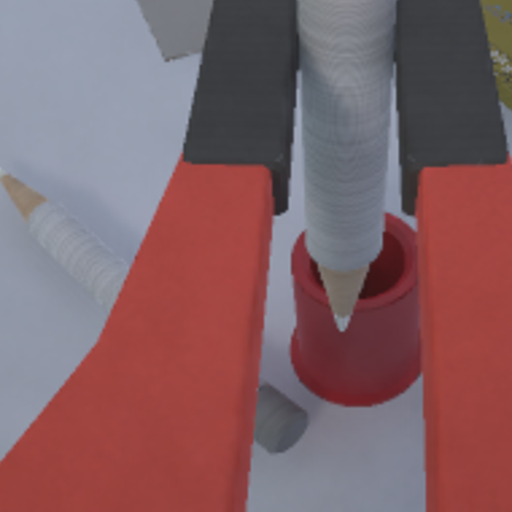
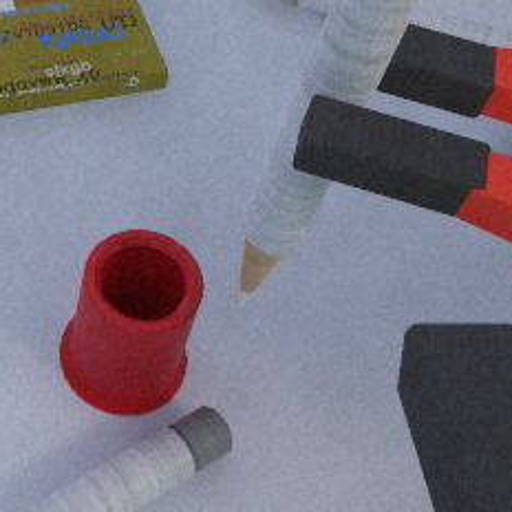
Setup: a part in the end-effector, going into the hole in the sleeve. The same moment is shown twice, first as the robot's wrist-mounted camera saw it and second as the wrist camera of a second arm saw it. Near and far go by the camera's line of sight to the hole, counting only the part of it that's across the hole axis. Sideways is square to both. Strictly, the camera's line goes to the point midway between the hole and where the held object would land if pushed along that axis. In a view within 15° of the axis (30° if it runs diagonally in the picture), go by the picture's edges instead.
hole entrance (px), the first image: [357, 256]
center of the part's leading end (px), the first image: [342, 328]
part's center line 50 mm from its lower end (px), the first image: [346, 112]
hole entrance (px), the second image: [143, 278]
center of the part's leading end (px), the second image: [239, 303]
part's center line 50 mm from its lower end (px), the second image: [314, 137]
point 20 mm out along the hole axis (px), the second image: [159, 221]
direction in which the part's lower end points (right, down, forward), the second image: [-0.09, 0.63, 0.77]
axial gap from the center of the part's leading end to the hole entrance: 0.50 cm
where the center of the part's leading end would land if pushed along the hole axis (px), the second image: [234, 316]
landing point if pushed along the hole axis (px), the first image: [342, 344]
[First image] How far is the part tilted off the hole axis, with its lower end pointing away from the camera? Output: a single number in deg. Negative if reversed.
1
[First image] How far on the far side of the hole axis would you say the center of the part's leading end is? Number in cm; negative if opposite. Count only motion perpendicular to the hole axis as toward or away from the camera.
-1.85
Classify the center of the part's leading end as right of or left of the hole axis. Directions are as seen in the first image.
left
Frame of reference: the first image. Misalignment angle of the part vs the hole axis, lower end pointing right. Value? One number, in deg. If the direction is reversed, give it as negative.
-2
